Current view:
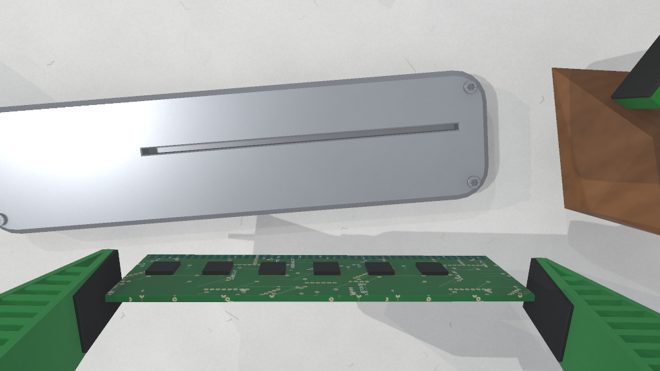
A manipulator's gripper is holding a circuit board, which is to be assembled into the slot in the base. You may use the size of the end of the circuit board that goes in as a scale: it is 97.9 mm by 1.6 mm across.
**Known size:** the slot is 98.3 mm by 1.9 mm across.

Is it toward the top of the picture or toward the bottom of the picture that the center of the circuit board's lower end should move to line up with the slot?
Up
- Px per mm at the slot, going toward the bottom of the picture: 3.2
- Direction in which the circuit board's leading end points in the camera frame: [-0.06, -0.15, 0.99]
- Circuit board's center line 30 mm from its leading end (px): [325, 295]
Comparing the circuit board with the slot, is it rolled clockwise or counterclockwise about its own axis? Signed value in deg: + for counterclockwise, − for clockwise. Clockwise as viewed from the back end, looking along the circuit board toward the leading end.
-5.8
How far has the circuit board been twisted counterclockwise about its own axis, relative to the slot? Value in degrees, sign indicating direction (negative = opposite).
-5.8
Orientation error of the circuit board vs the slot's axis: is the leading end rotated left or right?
Left
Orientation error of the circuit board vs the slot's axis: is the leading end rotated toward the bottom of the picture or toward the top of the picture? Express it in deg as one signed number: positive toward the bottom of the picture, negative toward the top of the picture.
0.0
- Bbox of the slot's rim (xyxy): [148, 124, 451, 154]
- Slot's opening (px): [299, 139]
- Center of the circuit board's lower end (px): [320, 257]
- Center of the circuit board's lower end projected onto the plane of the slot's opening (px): [320, 244]
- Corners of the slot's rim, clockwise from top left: [148, 148], [451, 124], [451, 130], [149, 154]
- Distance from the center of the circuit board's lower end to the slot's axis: 34.0 mm
